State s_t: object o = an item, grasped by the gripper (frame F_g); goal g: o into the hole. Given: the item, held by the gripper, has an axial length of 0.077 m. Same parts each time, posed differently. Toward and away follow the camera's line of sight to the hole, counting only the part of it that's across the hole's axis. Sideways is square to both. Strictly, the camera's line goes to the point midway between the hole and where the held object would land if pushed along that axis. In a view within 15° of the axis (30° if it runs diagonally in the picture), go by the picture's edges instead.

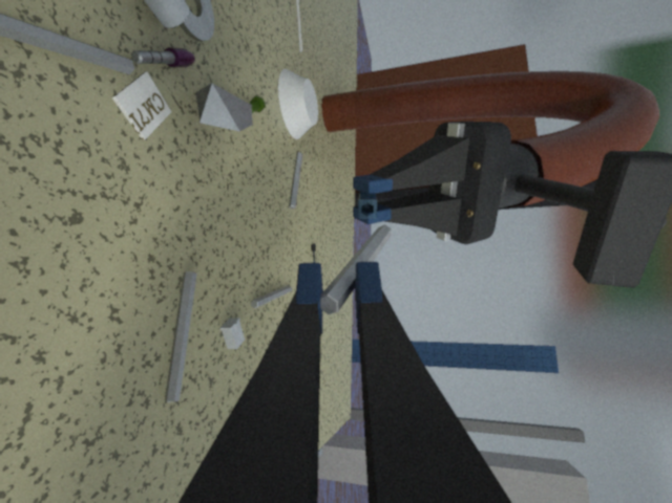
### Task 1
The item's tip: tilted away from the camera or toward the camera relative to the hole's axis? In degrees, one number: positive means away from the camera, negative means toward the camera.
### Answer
+2
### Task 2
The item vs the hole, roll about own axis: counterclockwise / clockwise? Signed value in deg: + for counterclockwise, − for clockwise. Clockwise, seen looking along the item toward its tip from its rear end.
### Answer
0

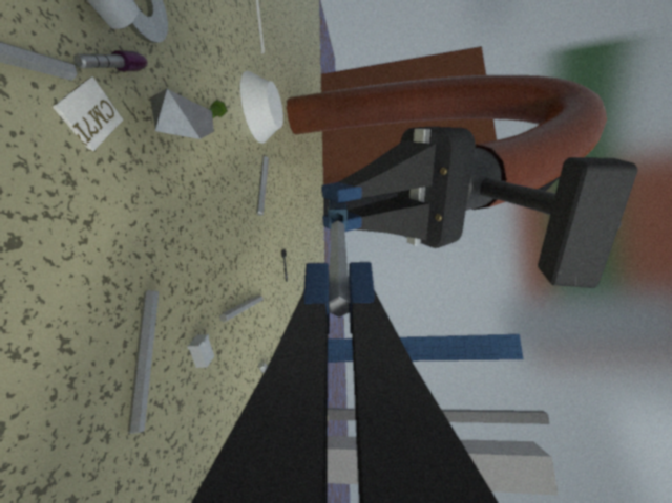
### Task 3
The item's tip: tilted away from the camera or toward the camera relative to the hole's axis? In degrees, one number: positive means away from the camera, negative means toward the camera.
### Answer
0
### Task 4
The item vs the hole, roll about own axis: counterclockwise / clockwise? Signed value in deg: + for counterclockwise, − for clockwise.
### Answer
0

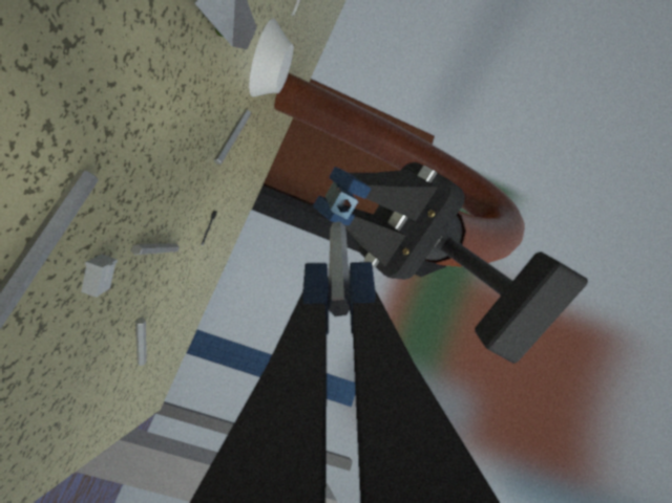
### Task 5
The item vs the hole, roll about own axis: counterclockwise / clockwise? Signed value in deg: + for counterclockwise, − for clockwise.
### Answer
+8

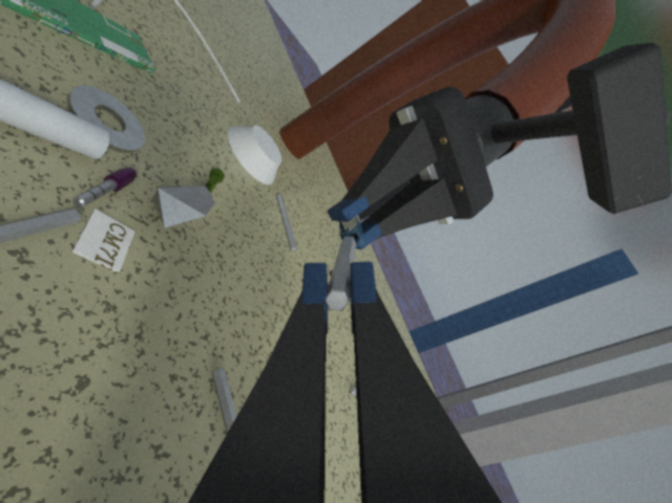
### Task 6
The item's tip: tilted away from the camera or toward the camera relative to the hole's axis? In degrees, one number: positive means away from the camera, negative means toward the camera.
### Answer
+9
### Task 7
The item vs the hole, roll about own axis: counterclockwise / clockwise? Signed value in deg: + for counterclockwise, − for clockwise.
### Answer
-2

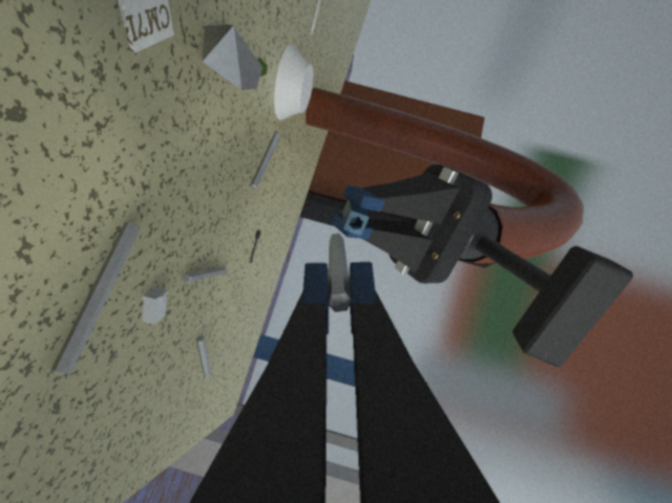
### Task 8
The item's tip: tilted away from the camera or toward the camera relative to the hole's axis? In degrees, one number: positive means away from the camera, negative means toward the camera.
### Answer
+5
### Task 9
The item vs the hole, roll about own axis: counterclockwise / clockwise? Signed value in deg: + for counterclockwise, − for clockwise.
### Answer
-1

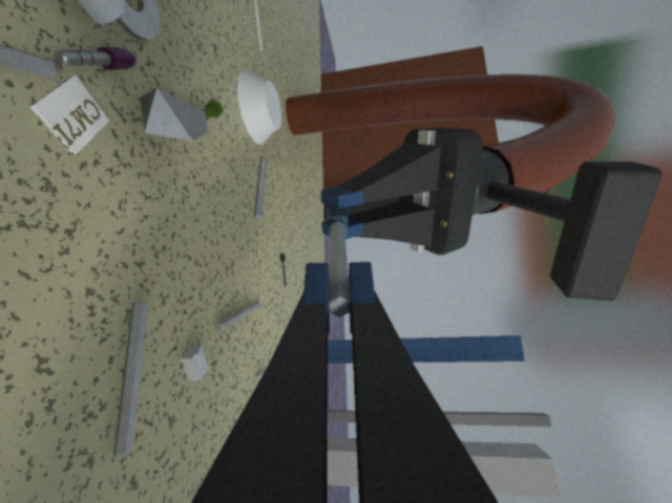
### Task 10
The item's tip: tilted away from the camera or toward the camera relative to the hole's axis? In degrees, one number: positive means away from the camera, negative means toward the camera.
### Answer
0
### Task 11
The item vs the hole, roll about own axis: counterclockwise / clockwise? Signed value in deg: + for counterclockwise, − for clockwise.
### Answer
0

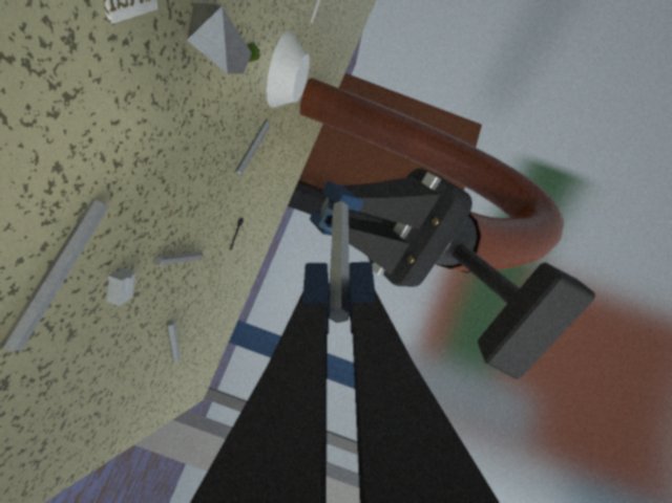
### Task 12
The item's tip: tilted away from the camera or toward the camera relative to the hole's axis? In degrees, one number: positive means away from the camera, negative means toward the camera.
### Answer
-11
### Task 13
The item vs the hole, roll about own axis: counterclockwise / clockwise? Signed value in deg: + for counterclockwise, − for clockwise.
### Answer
+16

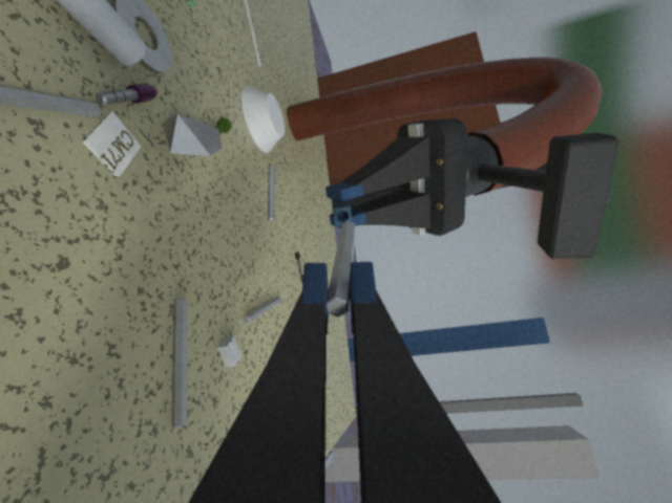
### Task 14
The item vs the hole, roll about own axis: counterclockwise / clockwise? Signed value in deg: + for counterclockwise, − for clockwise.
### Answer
0
